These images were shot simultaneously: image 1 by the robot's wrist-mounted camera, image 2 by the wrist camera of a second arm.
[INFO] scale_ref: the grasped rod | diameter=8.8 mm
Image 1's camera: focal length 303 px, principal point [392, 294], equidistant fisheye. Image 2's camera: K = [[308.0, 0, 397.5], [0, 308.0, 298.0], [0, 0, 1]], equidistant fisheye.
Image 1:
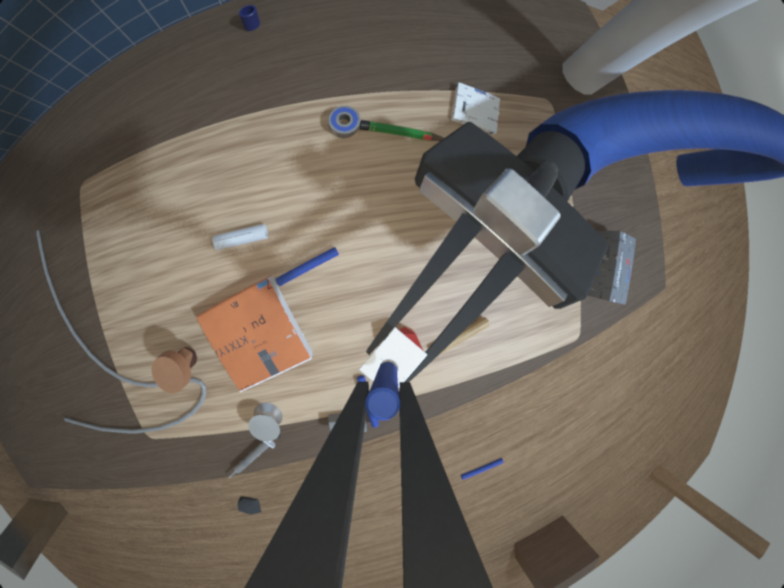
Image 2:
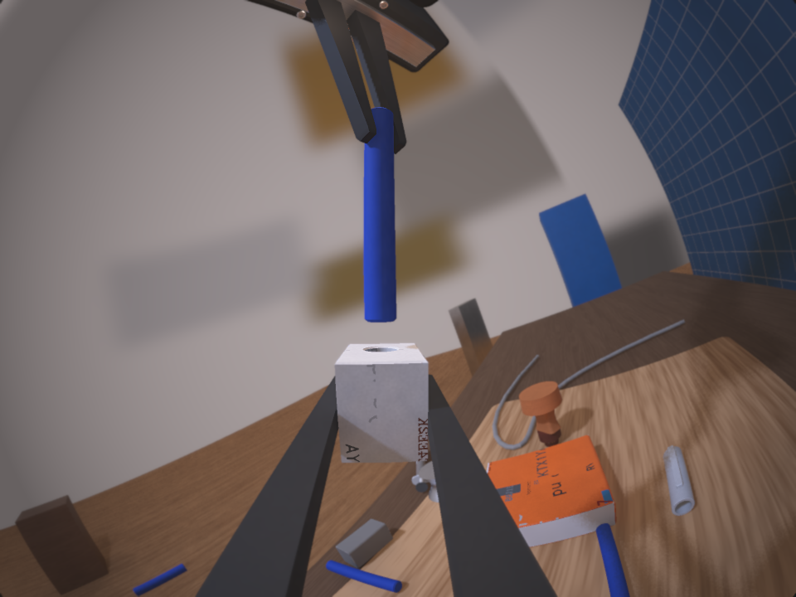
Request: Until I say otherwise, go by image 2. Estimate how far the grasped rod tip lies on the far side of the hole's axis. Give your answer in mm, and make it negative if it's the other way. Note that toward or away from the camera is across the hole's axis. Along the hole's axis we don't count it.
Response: 0.0

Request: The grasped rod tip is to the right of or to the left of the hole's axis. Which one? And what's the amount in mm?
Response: 0.1 mm right

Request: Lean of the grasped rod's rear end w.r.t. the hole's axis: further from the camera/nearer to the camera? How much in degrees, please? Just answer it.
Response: 0°
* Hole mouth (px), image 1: [388, 368]
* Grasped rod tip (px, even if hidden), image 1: [387, 370]
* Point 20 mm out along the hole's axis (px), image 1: [387, 374]
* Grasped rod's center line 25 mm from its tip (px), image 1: [386, 379]
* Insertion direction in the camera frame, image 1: [0.01, 0.11, 0.99]
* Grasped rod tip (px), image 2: [380, 321]
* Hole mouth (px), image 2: [381, 348]
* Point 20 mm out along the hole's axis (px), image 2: [379, 276]
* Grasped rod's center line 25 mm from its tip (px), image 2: [379, 231]
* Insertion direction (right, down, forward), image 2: [0.02, 1.00, 0.00]
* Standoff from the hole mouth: 7.6 mm
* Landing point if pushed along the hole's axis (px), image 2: [381, 348]
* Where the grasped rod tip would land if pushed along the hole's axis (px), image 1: [388, 368]
